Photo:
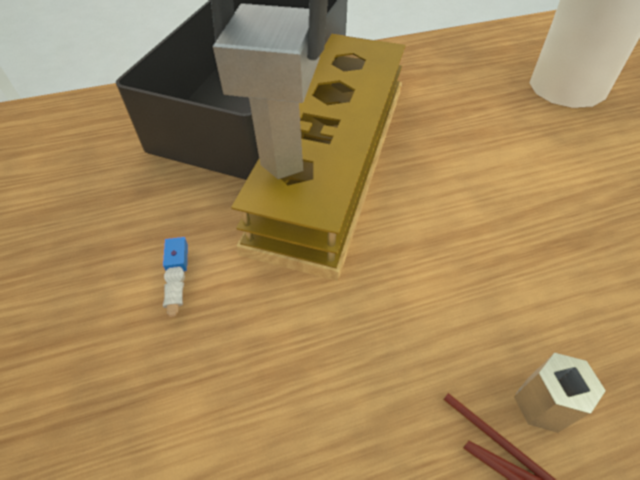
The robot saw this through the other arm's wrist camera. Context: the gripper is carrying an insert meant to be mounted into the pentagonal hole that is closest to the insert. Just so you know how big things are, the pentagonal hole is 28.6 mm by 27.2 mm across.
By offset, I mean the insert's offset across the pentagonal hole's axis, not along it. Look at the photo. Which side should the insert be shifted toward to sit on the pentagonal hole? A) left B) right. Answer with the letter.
B
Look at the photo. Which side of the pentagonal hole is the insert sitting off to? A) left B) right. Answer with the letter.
A
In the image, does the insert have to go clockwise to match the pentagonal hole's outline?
Yes.
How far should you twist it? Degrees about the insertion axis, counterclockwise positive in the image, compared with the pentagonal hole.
-6
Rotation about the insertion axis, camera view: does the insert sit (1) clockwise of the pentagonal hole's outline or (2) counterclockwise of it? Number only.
2
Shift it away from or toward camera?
Away
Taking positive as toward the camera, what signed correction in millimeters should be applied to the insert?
-2.7 mm
